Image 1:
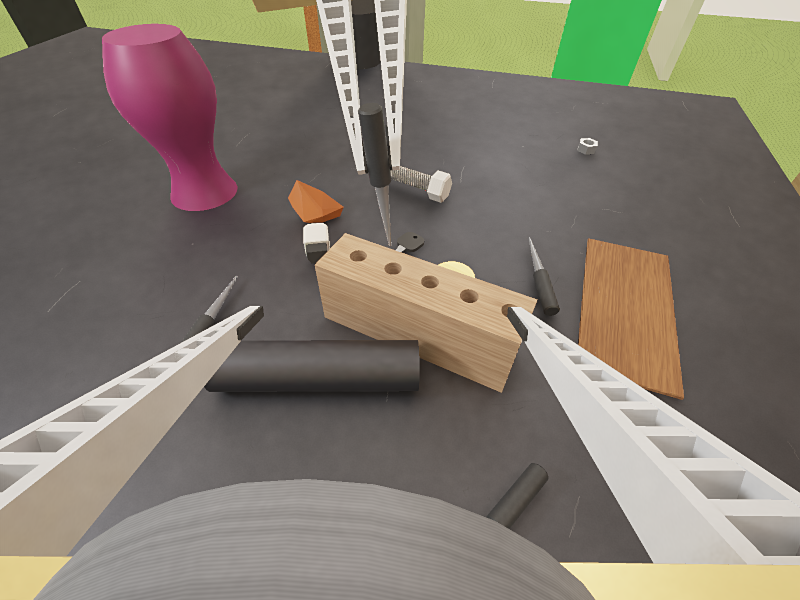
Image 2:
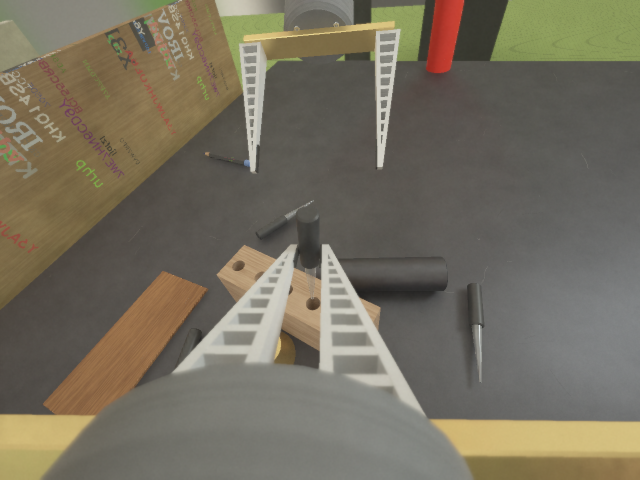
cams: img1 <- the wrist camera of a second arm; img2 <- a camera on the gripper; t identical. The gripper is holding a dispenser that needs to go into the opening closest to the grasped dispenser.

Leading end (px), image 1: (390, 245)
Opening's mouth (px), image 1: (393, 268)
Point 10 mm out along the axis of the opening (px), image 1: (393, 257)
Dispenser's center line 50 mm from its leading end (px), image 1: (379, 175)
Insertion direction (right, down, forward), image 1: [-0.01, 0.67, 0.74]
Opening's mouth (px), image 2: (313, 303)
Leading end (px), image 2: (312, 298)
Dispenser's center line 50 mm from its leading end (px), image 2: (309, 257)
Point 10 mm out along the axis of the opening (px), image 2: (311, 297)
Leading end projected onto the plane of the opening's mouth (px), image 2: (315, 308)
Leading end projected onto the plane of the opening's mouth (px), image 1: (390, 264)
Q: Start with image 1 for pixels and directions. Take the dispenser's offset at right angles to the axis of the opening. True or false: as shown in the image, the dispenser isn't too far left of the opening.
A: False
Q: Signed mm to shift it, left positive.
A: -2 mm
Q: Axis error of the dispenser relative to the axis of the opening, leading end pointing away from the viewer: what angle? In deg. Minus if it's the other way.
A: 0.7
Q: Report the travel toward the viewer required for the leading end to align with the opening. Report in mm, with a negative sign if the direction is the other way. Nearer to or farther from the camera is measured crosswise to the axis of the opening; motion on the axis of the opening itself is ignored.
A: 4
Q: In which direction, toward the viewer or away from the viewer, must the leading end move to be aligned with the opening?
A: Toward
